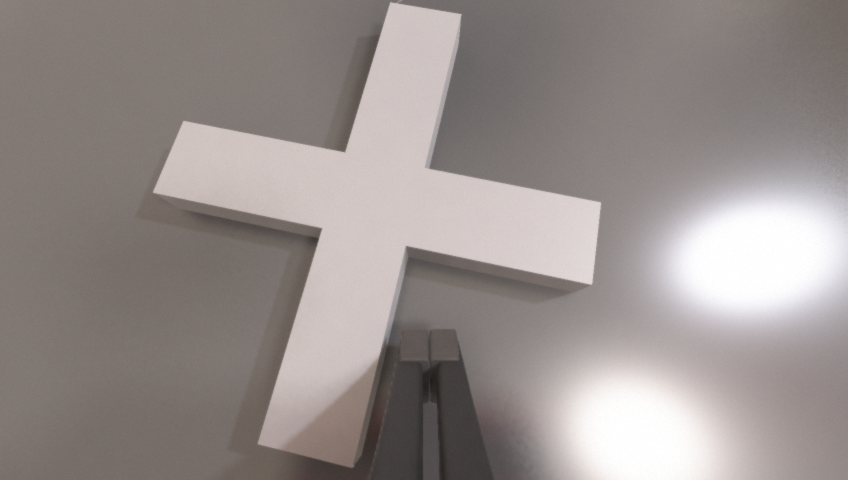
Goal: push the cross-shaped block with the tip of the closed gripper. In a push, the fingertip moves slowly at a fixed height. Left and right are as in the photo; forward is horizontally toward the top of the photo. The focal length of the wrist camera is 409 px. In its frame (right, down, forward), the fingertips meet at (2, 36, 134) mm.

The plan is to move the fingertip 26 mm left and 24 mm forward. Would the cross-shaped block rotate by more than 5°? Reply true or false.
true

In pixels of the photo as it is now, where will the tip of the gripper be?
(353, 277)
